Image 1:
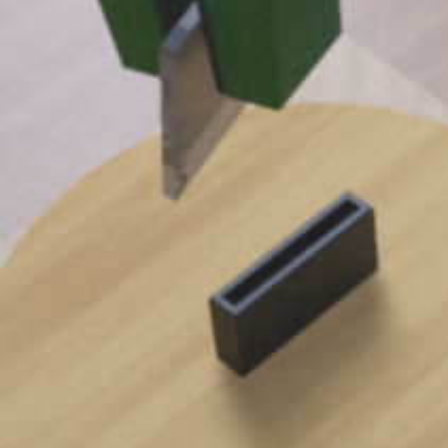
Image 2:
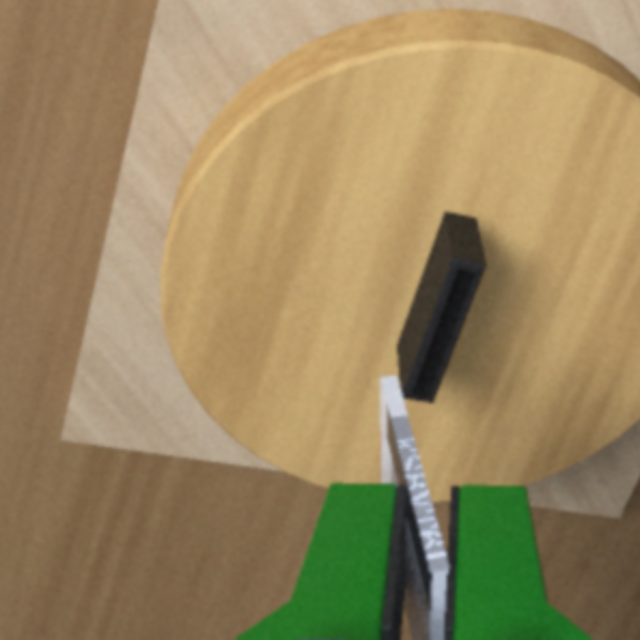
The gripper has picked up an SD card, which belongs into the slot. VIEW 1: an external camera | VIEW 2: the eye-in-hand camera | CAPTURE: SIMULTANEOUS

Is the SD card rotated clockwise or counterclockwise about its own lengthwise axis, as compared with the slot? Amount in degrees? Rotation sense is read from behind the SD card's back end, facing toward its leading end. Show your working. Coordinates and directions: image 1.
Across its leading end, its midline runs from (208, 133) to (222, 140)
Matched to the slot, that would run from (209, 132) to (220, 141)
So it's rolled about 16° counterclockwise
=> counterclockwise, 16°

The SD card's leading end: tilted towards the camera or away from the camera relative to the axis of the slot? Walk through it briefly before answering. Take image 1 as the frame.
If it were straight, the SD card would be seen about 43° from end-on
It's seen about 36° from end-on
Its back end leans 43 - 36 = 7° towards the camera, so its leading end points away from the camera
=> away

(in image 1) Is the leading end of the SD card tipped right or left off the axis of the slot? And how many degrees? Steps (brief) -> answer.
Leading end at (215, 136)
10 mm back along its center line: (215, 92)
If it were straight, that would be at (208, 85)
The difference has a component of 6.3 px right
At about 7.66 px/mm, that's 6.3 / 7.66 = 0.8 mm
Its back end leans asin(0.8 / 10) = 5° that way, so its leading end points left
=> left, 5°

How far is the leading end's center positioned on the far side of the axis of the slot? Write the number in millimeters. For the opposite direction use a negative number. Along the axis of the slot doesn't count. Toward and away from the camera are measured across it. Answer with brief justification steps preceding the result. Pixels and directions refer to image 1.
Image 1: leading end at (215, 136), slot at (292, 251)
Image 2: leading end at (388, 441), slot at (442, 335)
Let g be the gap along the axis, d the offset away from image 1's camera, and s the offset to the right in image 1
s ≈ -8.5 mm
In image 1 it looks 16.4 mm out along the axis: 0.65 g + 0.76 d + 0.01 s = 16.4
In image 2 it looks 13.1 mm out along the axis: 0.62 g - 0.69 d - 0.37 s = 13.1
Solving: g = 20.6 mm, d = 4.1 mm
=> 4.1

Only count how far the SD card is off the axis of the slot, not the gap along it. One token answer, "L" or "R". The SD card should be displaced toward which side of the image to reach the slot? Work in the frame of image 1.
R

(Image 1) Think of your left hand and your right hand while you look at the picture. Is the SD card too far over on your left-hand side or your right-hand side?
It's too far over on the left-hand side.

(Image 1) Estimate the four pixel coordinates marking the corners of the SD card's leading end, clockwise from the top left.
(253, 72), (266, 79), (176, 203), (162, 196)

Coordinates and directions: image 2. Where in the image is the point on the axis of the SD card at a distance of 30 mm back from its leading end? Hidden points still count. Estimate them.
(434, 625)

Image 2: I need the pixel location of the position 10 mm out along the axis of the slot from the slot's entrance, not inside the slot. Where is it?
(448, 377)

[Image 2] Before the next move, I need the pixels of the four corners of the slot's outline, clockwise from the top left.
(458, 268), (476, 271), (428, 398), (410, 395)

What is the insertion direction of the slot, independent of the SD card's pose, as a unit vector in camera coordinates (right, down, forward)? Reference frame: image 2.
[-0.16, -0.46, 0.87]

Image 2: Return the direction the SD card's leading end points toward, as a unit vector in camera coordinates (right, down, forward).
[-0.28, -0.50, 0.82]

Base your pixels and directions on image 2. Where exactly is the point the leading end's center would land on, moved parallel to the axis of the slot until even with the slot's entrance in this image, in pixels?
(382, 346)

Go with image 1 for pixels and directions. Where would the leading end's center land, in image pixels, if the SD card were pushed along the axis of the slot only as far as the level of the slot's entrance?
(229, 236)

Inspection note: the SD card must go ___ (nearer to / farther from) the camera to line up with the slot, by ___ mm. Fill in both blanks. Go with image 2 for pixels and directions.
Nearer to, 0.8 mm
